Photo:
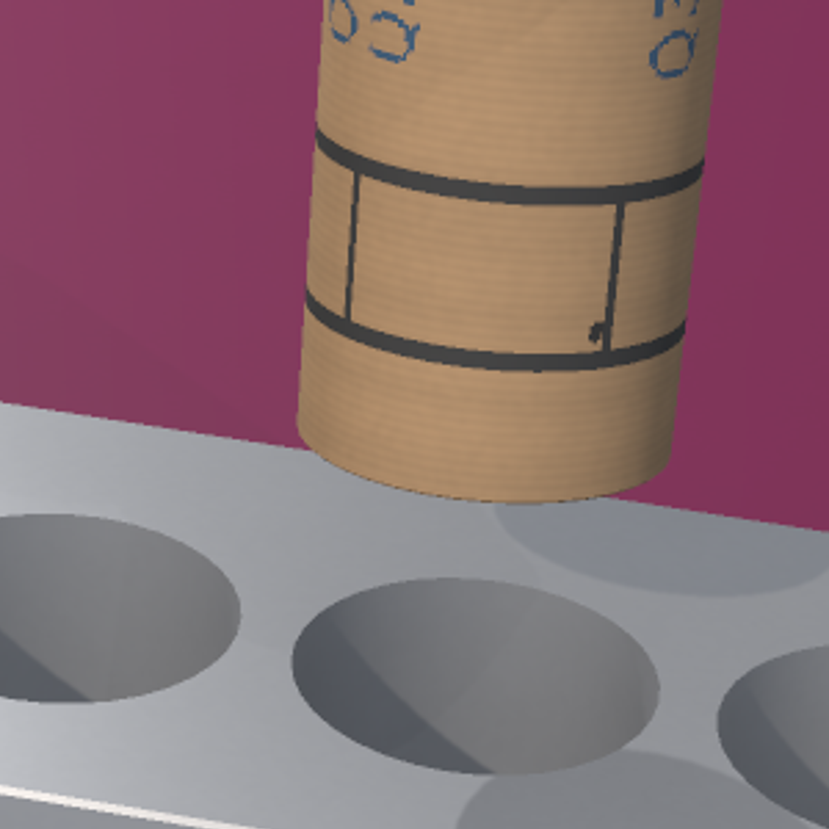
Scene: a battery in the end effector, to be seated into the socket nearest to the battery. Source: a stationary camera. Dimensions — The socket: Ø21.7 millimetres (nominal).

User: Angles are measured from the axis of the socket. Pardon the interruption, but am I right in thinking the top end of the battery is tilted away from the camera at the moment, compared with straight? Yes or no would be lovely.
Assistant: Yes
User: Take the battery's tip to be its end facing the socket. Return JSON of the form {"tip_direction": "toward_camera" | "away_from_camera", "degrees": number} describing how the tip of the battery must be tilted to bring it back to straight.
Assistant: {"tip_direction": "away_from_camera", "degrees": 9.2}
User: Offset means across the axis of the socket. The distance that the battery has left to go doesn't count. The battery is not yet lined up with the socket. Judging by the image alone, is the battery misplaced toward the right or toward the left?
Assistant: Toward the left
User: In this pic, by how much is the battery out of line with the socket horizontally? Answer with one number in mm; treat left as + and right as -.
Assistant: +1.0 mm
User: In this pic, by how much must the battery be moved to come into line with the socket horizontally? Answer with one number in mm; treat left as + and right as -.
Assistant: -1.0 mm
